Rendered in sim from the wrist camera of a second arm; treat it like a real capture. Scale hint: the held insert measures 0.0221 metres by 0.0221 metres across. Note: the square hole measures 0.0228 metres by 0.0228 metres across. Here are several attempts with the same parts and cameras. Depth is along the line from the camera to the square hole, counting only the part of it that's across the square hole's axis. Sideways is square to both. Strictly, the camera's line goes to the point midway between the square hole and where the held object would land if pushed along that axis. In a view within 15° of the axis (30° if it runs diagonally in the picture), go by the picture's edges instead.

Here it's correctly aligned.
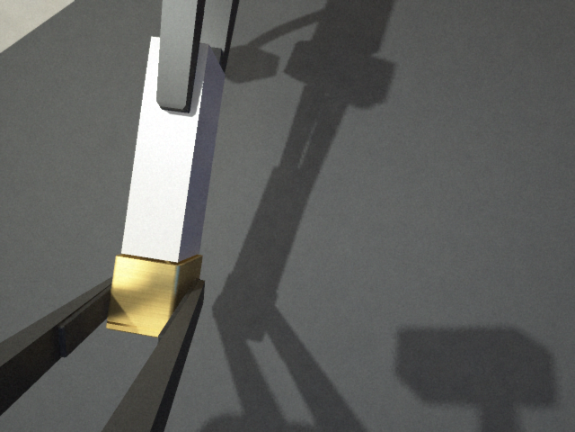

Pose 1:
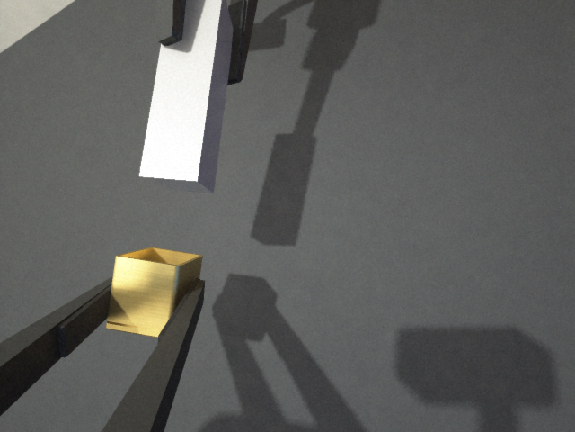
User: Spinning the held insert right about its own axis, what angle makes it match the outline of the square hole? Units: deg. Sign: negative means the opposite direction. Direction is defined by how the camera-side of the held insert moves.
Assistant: -1
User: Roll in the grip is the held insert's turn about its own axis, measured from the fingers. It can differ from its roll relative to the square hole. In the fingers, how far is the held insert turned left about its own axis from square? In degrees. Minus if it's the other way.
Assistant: -32
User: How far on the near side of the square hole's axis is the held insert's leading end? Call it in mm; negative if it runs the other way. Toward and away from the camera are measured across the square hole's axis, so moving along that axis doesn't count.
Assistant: 1.1
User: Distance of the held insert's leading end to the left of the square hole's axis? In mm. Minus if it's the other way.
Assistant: -2.5
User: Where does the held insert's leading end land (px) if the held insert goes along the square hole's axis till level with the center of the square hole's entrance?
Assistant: (170, 256)

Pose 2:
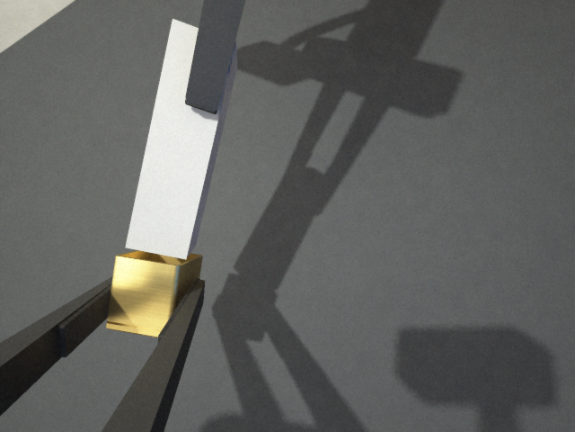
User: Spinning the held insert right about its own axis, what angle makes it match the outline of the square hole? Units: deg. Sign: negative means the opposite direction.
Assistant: -13
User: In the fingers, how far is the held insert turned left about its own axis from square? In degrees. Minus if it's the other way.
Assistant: 10
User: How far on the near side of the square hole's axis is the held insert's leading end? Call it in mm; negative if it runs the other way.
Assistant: -0.2
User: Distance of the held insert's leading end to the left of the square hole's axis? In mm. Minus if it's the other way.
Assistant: 0.1
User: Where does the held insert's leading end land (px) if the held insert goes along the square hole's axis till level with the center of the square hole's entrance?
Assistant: (163, 255)

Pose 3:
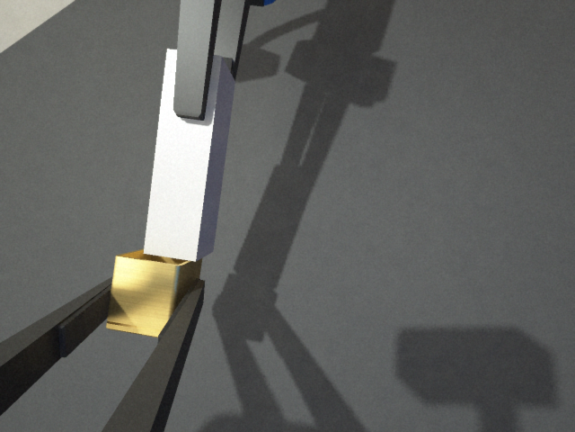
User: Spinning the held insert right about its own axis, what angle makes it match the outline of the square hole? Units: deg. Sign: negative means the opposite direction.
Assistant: 0
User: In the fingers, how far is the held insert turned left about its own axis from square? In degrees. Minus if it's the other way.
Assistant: 0
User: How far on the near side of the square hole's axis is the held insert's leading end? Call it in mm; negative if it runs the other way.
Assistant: -6.0
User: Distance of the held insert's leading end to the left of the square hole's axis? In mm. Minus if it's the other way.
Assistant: -6.9
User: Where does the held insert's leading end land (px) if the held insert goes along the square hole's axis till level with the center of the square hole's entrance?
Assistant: (181, 253)

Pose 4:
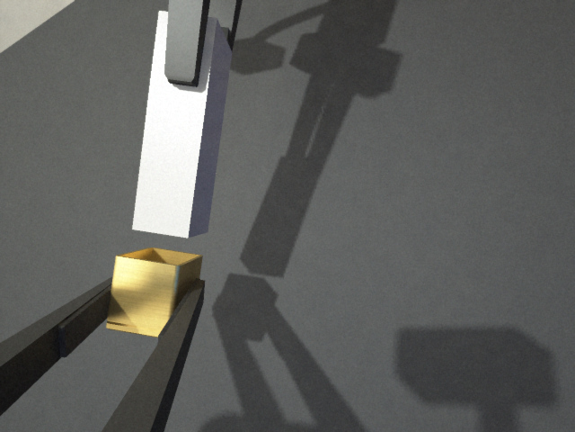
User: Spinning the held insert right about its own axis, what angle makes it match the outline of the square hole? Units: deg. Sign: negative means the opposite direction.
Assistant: 0
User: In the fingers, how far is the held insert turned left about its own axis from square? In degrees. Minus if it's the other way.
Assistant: 0
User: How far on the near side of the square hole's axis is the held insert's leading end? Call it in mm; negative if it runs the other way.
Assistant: -0.6
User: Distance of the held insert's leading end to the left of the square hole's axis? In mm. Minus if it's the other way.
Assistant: -2.4
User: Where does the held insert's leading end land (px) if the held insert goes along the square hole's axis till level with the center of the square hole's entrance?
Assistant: (170, 255)

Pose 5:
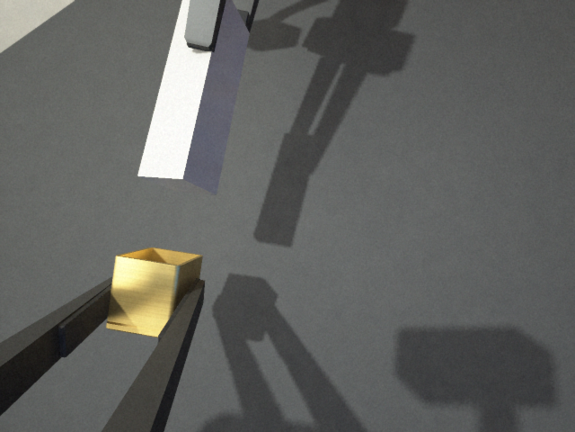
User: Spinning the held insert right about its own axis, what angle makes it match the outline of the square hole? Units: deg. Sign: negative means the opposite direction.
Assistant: 18
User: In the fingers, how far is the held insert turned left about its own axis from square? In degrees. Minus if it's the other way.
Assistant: 18
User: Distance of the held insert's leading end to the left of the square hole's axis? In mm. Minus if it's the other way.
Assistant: -2.2
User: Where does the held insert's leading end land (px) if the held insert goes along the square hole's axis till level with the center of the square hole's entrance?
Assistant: (169, 256)

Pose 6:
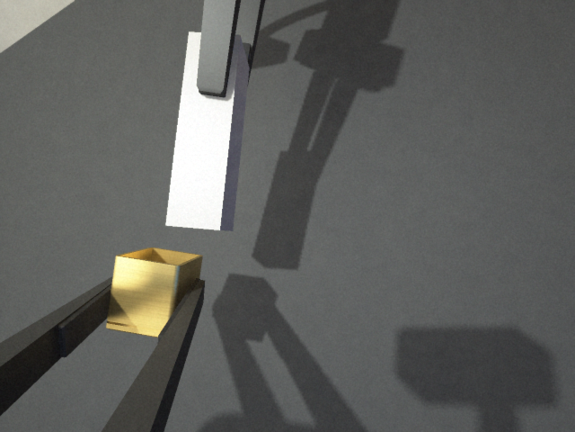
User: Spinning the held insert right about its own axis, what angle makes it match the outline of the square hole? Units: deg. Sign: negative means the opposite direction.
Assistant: 0
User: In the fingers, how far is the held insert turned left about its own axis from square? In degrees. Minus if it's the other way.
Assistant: 0
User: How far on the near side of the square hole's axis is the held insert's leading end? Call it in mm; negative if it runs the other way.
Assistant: -0.8
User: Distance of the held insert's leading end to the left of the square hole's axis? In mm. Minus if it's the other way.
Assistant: -13.9
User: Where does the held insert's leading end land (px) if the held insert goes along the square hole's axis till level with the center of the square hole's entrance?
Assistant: (198, 257)

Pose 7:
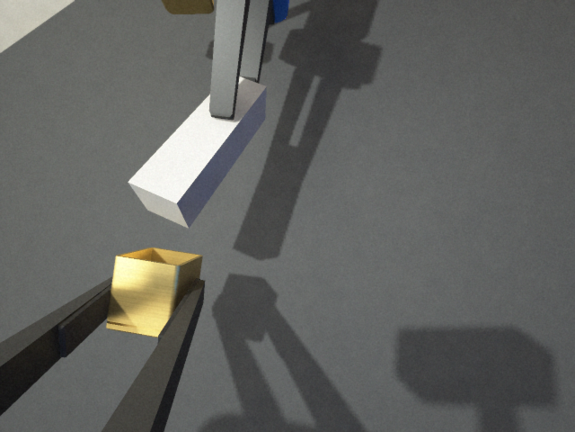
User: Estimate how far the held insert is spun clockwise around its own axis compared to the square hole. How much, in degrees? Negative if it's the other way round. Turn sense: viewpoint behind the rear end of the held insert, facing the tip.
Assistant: 0
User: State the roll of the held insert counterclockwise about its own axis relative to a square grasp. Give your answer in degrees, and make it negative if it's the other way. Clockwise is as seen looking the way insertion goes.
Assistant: -5
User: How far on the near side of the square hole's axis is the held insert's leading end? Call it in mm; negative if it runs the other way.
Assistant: -4.2
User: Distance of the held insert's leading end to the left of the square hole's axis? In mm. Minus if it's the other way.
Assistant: 3.8
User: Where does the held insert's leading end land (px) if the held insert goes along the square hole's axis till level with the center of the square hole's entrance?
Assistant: (154, 252)
